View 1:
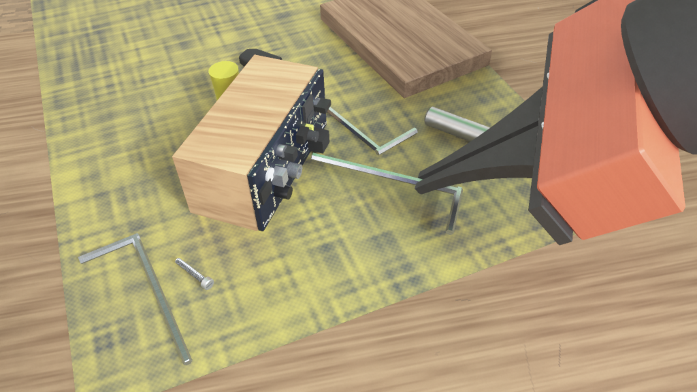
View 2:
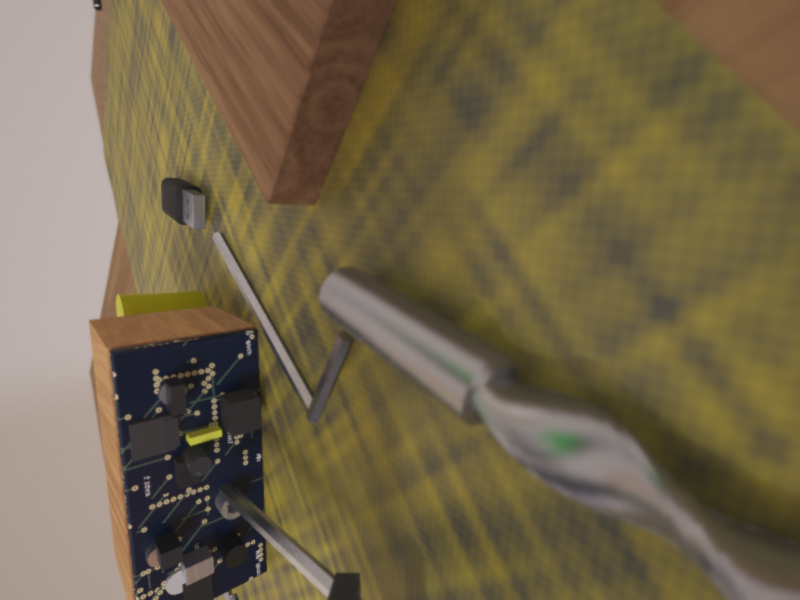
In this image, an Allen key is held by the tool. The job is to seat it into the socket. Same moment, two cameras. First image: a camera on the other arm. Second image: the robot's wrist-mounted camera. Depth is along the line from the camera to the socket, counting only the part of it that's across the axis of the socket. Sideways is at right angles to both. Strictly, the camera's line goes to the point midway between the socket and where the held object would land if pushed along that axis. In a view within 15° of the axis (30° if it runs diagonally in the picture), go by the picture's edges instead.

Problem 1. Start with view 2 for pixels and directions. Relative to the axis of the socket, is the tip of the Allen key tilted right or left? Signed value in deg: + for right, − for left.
-6
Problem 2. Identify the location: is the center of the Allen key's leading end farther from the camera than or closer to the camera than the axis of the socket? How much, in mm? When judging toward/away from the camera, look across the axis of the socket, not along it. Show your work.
View 2: tip at (224,488), socket at (234,506)
View 1: tip at (312,156), socket at (299,171)
Let g be the gap along the axis, d the offset away from view 2's camera, and s the offset to the right in view 2
s ≈ 0.8 mm
In view 2 it looks -5.8 mm out along the axis: 0.62 g + 0.79 d = -5.8
In view 1 it looks 4.5 mm out along the axis: 0.94 g - 0.1 d + 0.32 s = 4.5
Solving: g = 3.4 mm, d = -10.0 mm
Answer: 10.0 mm closer
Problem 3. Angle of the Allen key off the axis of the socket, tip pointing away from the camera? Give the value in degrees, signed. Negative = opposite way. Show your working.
Tip at (224,488)
30 mm back along its center line: (276,536)
If it were straight, that would be at (268,547)
The difference has a component of 2.5 px closer to the camera
At about 3.06 px/mm, that's 2.5 / 3.06 = 0.8 mm
Its back end leans asin(0.8 / 30) = 2° that way, so its tip points farther from the camera
Answer: 2
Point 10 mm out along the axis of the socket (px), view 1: (317,176)
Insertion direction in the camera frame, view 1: [-0.94, -0.24, 0.25]
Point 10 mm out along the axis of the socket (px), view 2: (247,524)
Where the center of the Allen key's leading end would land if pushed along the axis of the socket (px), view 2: (220,483)
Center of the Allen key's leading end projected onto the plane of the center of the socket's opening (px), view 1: (305,154)
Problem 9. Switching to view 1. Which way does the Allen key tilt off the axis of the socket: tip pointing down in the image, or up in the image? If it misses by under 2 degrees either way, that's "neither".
neither
